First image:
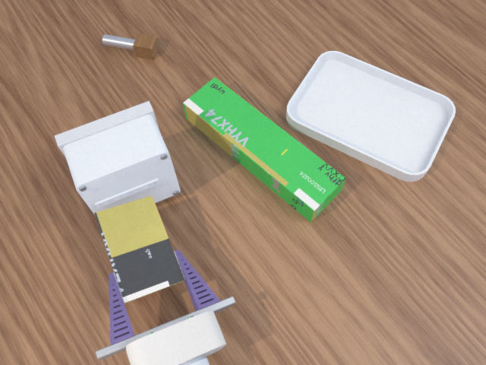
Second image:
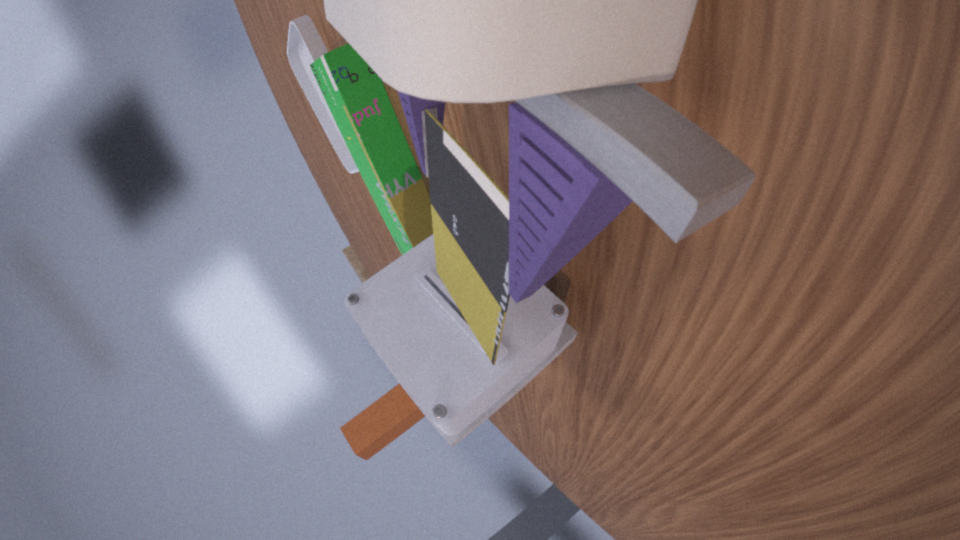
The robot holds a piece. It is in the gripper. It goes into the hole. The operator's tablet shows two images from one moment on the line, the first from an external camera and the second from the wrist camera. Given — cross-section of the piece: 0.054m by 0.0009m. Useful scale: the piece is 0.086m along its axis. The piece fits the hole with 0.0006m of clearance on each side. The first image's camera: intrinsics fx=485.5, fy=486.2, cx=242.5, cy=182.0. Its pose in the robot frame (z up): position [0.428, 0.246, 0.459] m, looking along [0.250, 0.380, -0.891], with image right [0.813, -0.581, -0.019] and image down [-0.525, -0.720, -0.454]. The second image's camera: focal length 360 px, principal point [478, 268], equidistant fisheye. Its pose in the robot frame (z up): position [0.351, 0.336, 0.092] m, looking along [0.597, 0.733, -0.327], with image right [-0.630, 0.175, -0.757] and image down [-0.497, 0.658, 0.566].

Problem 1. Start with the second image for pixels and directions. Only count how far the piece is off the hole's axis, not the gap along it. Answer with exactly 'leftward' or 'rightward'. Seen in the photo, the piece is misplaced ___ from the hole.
rightward

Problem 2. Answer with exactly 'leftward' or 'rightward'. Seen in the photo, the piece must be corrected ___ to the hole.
leftward

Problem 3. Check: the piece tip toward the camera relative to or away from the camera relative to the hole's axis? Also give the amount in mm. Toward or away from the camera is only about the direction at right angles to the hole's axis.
toward, 7 mm

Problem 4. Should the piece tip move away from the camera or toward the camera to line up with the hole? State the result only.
away

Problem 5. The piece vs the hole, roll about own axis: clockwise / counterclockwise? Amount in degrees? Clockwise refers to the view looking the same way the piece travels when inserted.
clockwise, 11.7°

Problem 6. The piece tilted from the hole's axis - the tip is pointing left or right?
left

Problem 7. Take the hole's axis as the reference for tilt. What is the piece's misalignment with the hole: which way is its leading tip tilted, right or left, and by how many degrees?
Left, 5.5 degrees

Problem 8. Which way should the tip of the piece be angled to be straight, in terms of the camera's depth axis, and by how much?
Away from the camera, 2.0°

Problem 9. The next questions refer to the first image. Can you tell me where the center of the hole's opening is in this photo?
[128, 194]

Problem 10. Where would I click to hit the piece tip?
[123, 204]

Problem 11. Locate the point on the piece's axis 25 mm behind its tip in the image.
[132, 228]

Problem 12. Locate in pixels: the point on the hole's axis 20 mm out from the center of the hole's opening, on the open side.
[135, 212]

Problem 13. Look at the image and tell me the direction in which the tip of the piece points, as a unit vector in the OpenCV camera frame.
[-0.40, -0.86, 0.33]

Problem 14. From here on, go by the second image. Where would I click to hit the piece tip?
[463, 315]

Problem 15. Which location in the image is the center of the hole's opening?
[458, 311]

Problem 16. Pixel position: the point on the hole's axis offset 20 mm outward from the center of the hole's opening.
[454, 290]

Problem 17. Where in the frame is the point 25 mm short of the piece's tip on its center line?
[463, 283]

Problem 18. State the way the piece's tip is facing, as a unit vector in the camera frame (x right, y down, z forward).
[-0.04, 0.59, 0.80]

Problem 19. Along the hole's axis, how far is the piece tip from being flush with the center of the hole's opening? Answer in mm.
9 mm

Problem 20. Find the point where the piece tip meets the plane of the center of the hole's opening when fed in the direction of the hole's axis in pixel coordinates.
[465, 323]

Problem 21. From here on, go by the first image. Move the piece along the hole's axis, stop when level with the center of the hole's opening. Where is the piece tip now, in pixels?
[120, 196]
